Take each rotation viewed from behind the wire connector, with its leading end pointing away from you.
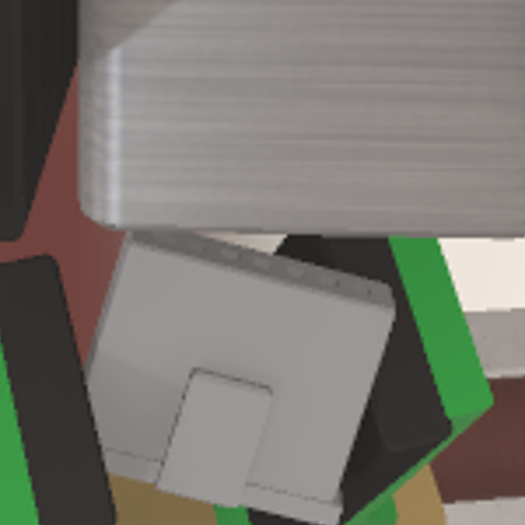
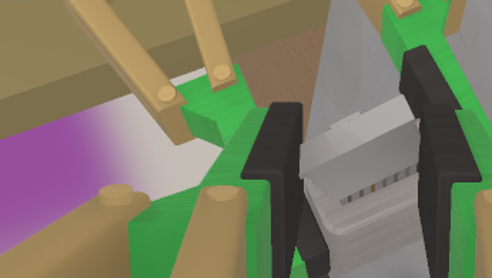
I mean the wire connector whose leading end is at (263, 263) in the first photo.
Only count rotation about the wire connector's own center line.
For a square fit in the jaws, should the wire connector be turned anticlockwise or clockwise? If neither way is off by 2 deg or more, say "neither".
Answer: clockwise

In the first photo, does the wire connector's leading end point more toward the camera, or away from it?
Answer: toward

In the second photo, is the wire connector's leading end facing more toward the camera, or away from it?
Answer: away

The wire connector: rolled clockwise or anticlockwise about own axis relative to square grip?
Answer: anticlockwise
